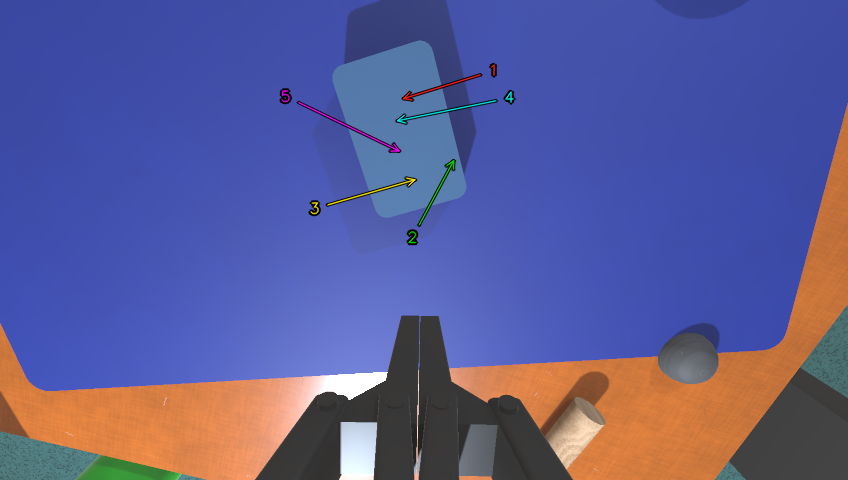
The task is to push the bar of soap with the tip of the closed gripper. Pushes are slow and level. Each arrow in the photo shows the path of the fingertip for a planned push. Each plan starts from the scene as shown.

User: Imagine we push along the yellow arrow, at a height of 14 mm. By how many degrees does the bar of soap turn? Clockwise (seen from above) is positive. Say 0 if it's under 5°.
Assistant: -30

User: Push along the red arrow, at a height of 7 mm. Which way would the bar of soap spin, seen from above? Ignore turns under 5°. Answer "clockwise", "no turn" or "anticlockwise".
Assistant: anticlockwise
